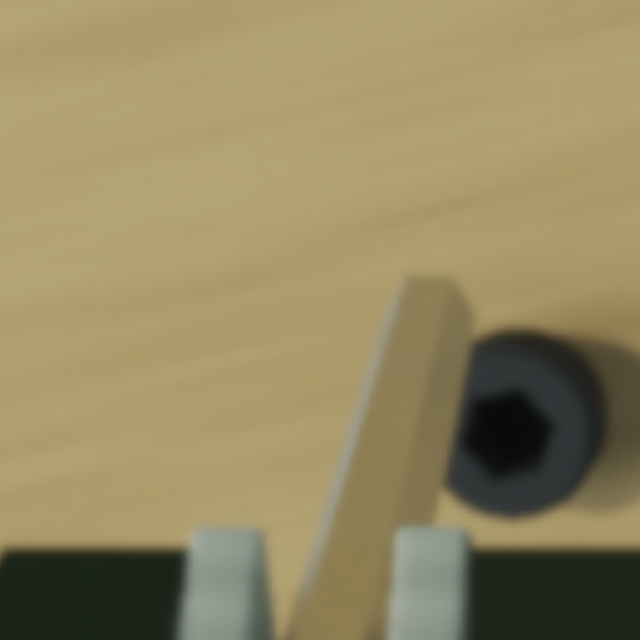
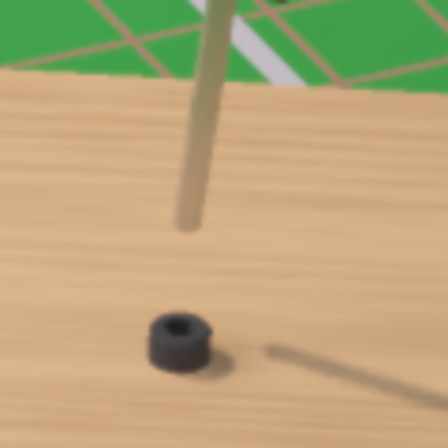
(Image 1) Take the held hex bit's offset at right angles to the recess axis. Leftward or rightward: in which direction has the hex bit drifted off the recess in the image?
Leftward
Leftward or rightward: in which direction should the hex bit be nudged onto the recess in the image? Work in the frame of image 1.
Rightward
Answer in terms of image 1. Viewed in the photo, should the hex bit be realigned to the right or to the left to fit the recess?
Right
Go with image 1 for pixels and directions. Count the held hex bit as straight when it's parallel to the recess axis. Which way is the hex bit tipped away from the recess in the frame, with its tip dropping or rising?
rising
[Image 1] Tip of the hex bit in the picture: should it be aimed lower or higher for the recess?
lower
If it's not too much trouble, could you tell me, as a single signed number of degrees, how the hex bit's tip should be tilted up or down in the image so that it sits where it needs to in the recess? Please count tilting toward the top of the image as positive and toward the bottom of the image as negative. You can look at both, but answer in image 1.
-4°
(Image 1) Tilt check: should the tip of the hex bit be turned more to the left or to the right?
right
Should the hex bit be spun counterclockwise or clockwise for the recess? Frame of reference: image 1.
Counterclockwise
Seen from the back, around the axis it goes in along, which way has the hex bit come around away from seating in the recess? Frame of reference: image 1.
Clockwise
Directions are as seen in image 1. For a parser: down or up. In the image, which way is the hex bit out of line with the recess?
up
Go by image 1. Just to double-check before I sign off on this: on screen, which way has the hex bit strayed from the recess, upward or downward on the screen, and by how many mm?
Upward, 5.8 mm
